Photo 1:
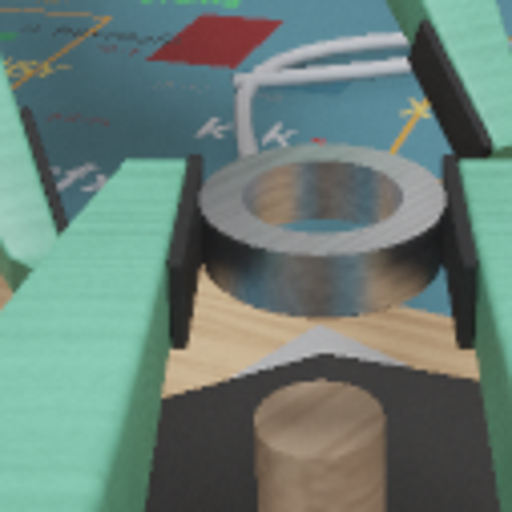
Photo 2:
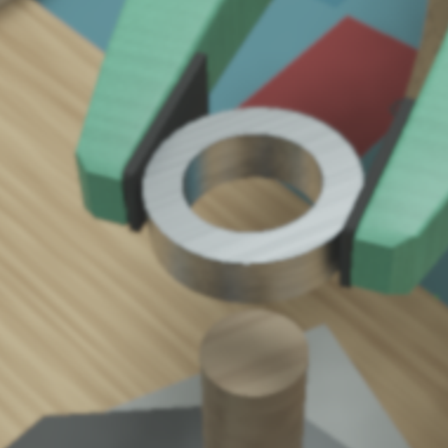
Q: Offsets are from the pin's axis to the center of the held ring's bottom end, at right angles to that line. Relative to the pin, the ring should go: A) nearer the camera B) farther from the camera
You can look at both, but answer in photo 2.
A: A
